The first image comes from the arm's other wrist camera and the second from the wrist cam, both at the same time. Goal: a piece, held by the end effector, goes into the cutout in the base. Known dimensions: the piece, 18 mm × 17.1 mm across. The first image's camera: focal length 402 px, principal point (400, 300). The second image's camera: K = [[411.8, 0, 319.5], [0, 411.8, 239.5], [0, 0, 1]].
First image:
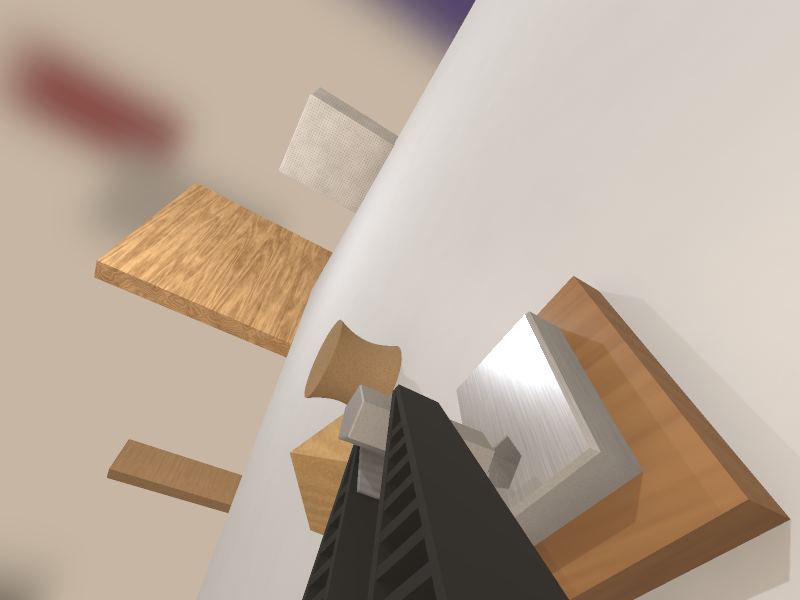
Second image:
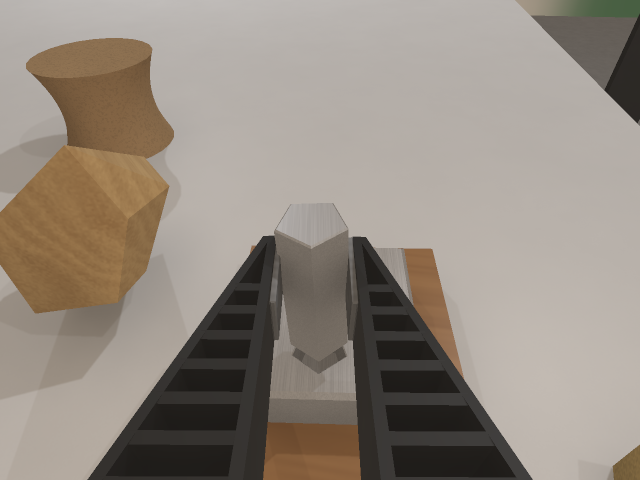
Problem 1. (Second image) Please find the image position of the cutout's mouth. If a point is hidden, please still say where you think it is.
(319, 347)
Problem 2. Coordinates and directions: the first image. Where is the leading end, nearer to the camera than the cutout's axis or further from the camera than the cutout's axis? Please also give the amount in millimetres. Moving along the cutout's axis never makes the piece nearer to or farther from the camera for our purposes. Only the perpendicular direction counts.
2.0 mm nearer
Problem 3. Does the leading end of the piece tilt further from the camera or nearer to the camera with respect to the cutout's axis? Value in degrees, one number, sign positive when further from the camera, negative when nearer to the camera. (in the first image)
-1
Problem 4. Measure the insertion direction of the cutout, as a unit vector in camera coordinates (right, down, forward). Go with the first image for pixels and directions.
[0.86, 0.43, 0.28]
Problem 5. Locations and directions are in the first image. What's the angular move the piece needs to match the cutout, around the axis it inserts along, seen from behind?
2 degrees clockwise
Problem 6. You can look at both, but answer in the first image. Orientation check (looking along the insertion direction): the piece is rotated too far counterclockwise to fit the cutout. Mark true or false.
True
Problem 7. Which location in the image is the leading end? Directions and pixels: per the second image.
(318, 336)
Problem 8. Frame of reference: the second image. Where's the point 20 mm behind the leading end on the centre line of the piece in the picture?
(316, 296)
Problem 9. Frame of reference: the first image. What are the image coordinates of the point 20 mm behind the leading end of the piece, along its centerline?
(428, 441)
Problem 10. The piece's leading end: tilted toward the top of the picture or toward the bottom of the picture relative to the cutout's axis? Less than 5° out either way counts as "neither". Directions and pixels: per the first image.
neither
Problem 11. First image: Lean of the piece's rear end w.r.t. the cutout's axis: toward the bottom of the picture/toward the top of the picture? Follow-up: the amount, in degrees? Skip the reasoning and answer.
1° down
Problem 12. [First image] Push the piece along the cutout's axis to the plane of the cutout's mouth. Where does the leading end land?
(503, 470)
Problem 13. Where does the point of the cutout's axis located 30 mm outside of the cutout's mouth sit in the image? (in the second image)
(318, 290)
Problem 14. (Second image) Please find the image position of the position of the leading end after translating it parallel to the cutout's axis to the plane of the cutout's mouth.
(319, 354)
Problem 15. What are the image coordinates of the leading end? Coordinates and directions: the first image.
(478, 460)
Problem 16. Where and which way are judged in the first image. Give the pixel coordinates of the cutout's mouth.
(501, 463)
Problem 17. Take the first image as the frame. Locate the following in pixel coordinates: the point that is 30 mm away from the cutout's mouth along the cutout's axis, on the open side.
(430, 434)
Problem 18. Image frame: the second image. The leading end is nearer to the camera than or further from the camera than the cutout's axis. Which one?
Nearer
